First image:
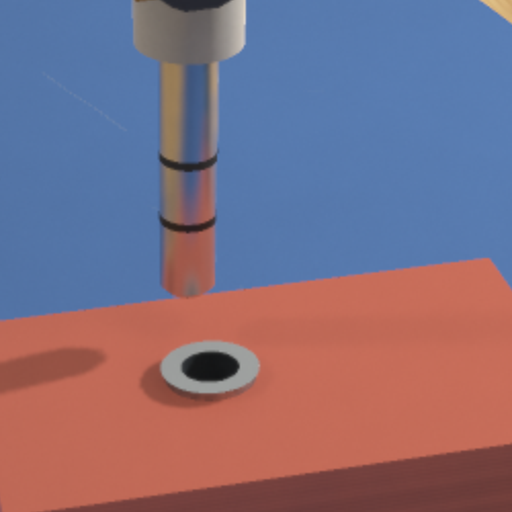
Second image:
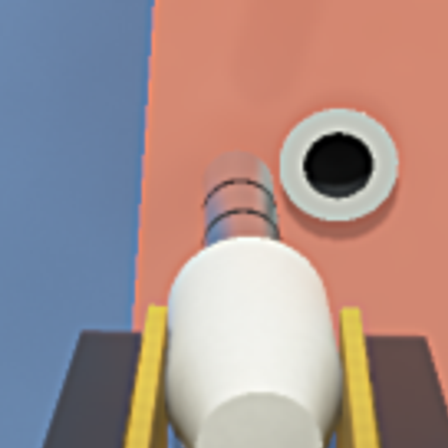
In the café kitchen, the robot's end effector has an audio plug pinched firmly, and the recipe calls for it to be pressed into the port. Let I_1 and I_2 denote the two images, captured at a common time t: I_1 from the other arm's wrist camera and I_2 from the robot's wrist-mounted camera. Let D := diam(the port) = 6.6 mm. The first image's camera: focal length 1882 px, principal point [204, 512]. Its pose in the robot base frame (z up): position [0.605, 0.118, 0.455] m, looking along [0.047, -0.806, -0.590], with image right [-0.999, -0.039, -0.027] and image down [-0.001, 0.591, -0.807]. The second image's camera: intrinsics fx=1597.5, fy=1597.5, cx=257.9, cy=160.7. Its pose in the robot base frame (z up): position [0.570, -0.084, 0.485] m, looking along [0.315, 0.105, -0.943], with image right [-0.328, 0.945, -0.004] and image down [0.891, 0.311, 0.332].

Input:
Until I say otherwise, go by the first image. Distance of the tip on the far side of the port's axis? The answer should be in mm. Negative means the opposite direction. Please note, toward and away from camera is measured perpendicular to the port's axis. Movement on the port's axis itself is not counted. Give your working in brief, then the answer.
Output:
The first image: tip at [187, 288], port at [210, 366]
The second image: tip at [236, 180], port at [338, 165]
Let g be the gap along the axis, d the offset away from the first image's camera, and s the offset to the right in the first image
s ≈ -2.3 mm
In the first image it looks 9.0 mm out along the axis: 0.85 g + 0.53 d = 9.0
In the second image it looks -9.3 mm across the axis (right is positive): -0.92 d + 0.4 s = -9.3
Solving: g = 4.9 mm, d = 9.1 mm
So: 9.1
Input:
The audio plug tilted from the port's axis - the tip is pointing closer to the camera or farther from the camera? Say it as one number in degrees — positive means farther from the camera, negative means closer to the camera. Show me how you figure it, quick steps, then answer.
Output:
If it were straight, the audio plug would be seen about 61° from end-on
It's seen about 59° from end-on
Its tail end leans 61 - 59 = 2° closer to the camera, so its tip points farther from the camera
So: 2
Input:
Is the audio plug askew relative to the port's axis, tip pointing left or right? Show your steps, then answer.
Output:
Tip at [187, 288]
30 mm back along its center line: [188, 40]
If it were straight, that would be at [178, 36]
The difference has a component of 10.8 px right
At about 9.57 px/mm, that's 10.8 / 9.57 = 1.1 mm
Its tail end leans asin(1.1 / 30) = 2° that way, so its tip points left
So: left
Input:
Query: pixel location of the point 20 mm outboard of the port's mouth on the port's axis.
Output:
[205, 205]
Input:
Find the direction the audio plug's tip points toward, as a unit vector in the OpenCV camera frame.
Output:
[-0.01, 0.79, 0.62]
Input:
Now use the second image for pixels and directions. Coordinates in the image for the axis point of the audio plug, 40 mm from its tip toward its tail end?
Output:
[252, 372]
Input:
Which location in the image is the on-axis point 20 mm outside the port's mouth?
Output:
[349, 247]
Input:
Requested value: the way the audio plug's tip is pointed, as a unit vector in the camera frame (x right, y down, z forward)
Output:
[-0.04, -0.31, 0.95]
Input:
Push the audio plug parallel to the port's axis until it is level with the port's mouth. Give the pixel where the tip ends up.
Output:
[237, 162]
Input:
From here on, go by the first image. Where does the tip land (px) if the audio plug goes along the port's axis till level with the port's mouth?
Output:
[188, 325]
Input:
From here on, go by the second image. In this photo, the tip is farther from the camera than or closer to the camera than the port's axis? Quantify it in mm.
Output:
closer, 0.7 mm
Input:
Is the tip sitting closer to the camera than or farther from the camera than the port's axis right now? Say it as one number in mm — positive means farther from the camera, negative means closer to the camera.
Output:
-0.7
